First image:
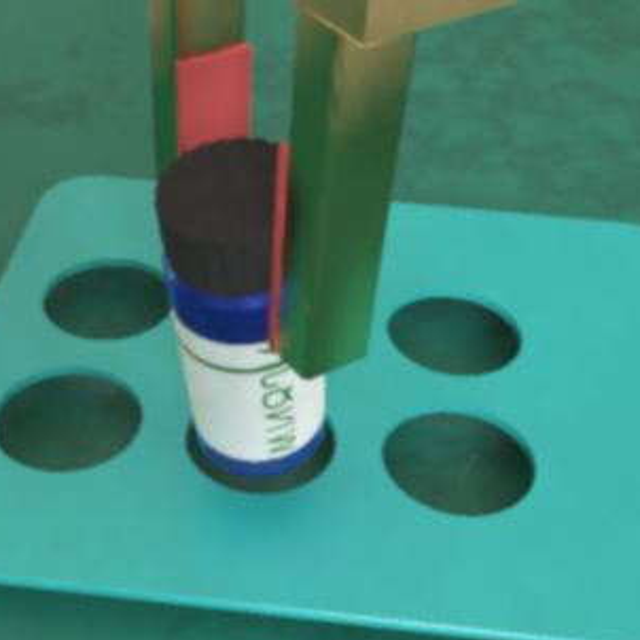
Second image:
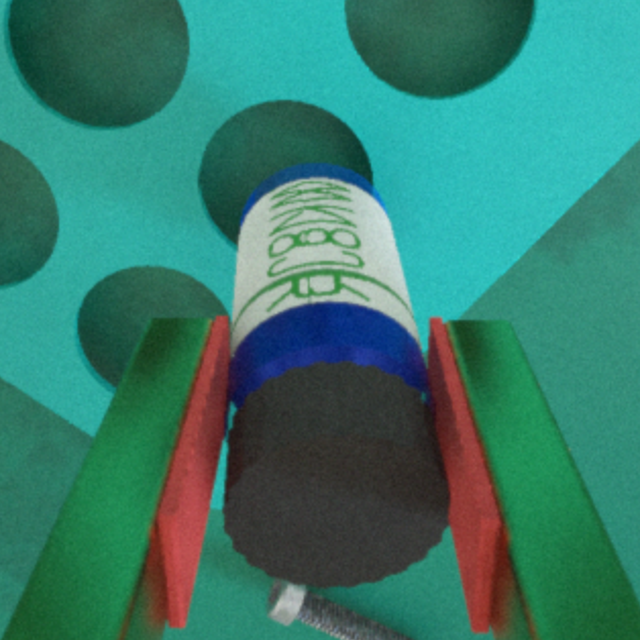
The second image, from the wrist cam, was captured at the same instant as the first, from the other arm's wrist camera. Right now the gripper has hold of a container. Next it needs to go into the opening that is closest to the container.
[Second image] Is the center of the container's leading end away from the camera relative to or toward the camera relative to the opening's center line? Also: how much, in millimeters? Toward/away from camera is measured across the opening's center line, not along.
Away, 4 mm
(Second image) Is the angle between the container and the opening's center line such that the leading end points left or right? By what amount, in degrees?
Left, 4°
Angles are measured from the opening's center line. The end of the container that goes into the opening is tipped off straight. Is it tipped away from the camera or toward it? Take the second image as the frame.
toward
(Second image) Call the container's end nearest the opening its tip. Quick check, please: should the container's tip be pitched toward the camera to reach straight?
No
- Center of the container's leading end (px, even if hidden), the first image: [261, 429]
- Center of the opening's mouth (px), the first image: [260, 437]
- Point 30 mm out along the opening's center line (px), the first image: [265, 341]
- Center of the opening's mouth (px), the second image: [285, 186]
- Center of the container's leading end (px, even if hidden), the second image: [314, 223]
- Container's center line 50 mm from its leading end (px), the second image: [329, 406]
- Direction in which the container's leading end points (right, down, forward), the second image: [-0.04, -0.49, 0.87]
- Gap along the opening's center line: 10 mm
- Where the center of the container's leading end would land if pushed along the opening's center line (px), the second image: [315, 205]
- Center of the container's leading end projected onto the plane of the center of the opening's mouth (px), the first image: [259, 459]
